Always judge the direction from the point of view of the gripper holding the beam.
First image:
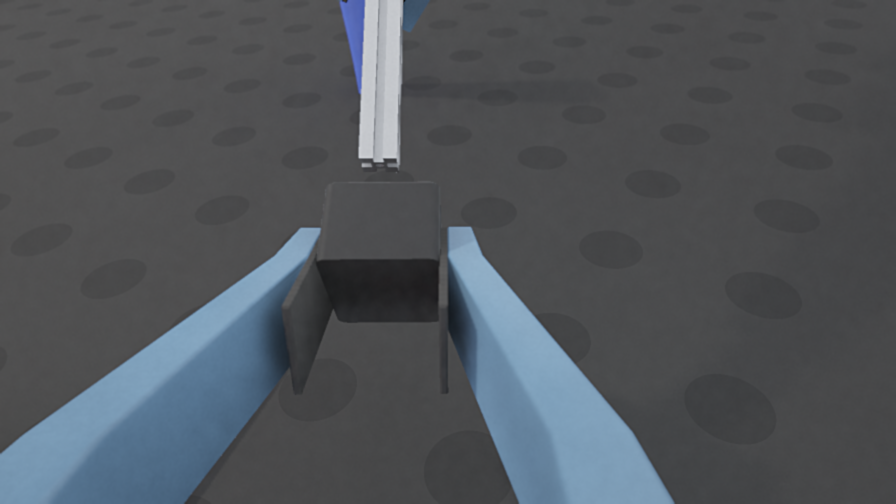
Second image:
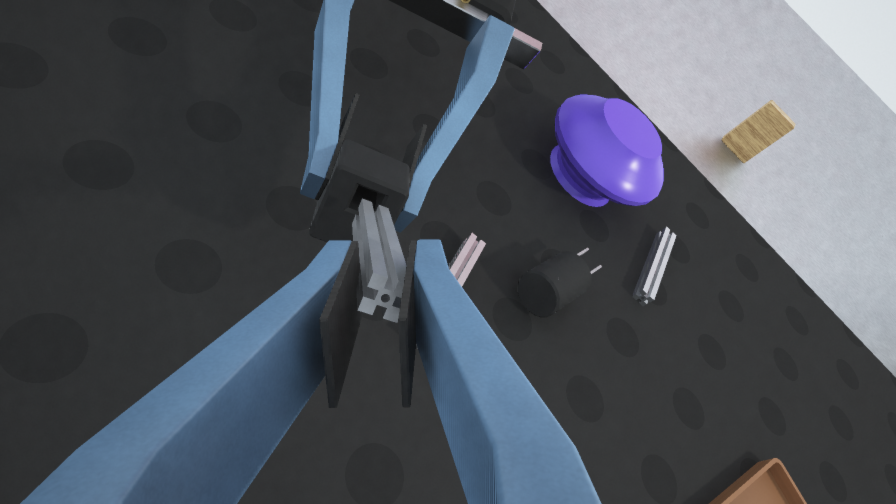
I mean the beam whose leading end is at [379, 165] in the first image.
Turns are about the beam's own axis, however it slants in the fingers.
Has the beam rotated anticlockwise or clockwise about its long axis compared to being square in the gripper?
clockwise
